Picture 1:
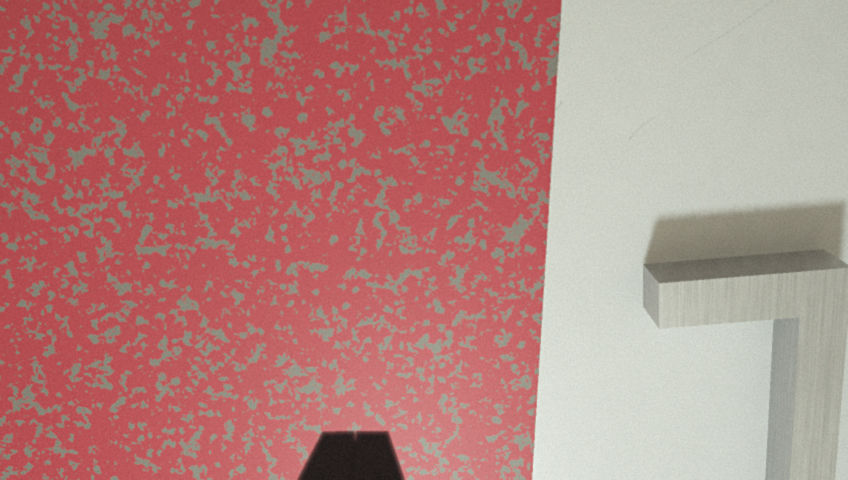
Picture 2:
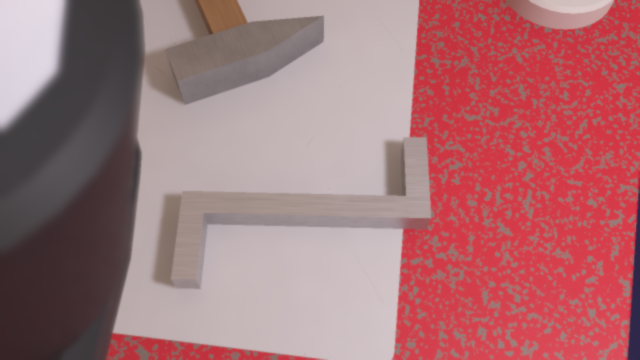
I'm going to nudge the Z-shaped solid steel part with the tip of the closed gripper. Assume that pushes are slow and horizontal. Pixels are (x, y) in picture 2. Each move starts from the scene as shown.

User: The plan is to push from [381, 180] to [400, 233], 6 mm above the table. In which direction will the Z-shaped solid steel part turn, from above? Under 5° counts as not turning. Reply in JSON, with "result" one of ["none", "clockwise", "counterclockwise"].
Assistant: {"result": "clockwise"}

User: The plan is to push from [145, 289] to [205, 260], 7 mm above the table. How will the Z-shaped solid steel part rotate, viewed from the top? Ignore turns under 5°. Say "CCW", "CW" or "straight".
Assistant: straight

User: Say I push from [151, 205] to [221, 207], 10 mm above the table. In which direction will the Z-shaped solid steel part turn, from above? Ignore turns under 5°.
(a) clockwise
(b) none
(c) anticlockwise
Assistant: b

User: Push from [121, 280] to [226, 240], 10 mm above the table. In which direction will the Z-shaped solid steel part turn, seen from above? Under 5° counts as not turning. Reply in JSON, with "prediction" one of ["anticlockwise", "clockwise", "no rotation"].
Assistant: {"prediction": "no rotation"}

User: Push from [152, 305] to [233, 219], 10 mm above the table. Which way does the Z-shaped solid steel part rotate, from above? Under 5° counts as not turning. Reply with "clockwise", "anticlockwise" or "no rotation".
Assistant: clockwise

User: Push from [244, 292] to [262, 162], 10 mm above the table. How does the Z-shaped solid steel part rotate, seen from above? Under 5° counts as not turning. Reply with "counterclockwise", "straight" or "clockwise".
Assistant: clockwise
